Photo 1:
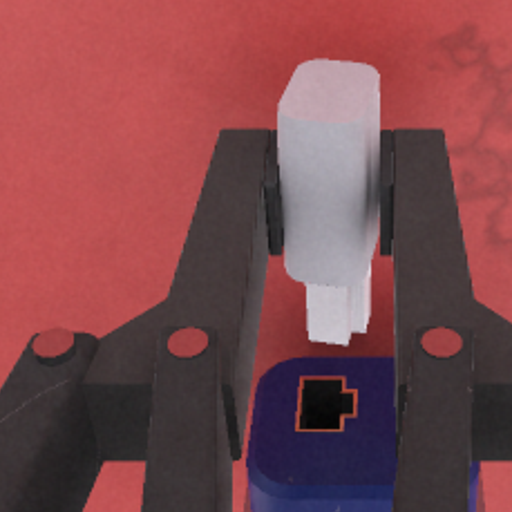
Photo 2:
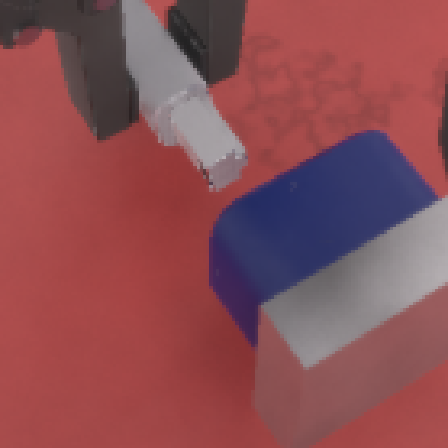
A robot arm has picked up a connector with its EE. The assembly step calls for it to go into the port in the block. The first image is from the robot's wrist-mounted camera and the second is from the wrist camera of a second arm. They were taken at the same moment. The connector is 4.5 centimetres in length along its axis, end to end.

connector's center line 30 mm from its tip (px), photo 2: (149,66)
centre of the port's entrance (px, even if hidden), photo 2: (260,234)
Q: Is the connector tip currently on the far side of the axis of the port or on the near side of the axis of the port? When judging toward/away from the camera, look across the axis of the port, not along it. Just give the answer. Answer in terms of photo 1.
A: far side
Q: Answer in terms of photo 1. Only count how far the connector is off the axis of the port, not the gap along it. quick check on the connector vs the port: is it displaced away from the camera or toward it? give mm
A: away from the camera, 2.8 mm
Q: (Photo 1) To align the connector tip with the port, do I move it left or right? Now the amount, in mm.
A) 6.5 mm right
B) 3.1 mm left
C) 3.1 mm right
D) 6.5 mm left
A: B
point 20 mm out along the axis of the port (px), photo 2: (204,158)
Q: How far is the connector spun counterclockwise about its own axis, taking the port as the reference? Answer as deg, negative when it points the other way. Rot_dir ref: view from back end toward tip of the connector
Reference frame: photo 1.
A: -10
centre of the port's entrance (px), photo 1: (321,403)
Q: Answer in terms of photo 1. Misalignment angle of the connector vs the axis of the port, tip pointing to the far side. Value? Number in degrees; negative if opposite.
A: 2
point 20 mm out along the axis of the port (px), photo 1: (317,317)
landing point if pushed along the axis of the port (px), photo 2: (272,235)
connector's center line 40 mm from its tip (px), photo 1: (330,118)
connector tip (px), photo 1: (335,319)
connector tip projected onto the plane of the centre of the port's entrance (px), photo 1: (338,390)
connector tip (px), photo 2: (225,172)
